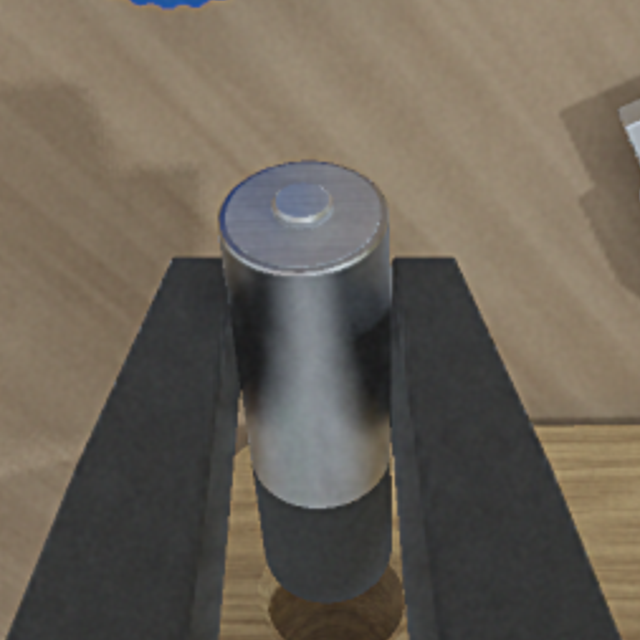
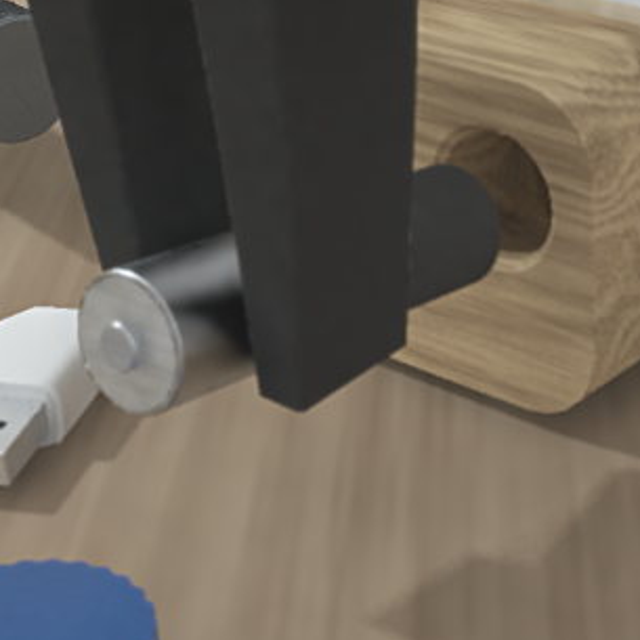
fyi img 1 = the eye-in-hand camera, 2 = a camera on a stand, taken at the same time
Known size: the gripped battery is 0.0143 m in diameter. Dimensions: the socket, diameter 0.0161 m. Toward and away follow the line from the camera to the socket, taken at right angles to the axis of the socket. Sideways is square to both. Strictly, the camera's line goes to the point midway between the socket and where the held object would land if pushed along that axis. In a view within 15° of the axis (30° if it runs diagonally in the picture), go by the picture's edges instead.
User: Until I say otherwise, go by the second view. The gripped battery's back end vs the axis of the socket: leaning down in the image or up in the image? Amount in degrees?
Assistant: 5 degrees up
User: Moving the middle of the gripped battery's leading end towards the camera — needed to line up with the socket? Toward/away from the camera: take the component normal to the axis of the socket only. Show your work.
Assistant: The second view: leading end at (452, 224), socket at (491, 198)
The first view: leading end at (328, 546), socket at (335, 592)
Let g be the gap along the axis, d the offset away from the second view's camera, and s the offset downward in the second view
s ≈ 0.4 mm
In the second view it looks 5.3 mm out along the axis: 0.71 g + 0.71 d = 5.3
In the first view it looks -0.8 mm across the axis (right is positive): 0.81 d - 0.59 s = -0.8
Solving: g = 8.2 mm, d = -0.7 mm
Final answer: no
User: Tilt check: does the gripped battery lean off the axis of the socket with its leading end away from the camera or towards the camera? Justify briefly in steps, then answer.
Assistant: If it were straight, the gripped battery would be seen about 46° from end-on
It's seen about 41° from end-on
Its back end leans 46 - 41 = 5° towards the camera, so its leading end points away from the camera
Final answer: away
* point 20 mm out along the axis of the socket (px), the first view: (334, 471)
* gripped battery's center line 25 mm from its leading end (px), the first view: (317, 404)
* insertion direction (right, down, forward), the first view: [0.02, 0.83, 0.56]
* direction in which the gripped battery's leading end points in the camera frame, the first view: [0.05, 0.75, 0.66]
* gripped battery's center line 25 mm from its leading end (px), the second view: (304, 279)
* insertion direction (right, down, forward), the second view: [0.63, -0.31, 0.71]
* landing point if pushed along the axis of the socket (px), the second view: (497, 200)
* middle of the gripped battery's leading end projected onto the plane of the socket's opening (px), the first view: (328, 592)
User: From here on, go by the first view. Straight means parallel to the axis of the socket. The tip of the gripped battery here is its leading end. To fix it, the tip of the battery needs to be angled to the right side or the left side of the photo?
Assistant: It needs to be angled to the left side.
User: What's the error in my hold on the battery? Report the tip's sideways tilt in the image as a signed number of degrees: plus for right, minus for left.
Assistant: 2°
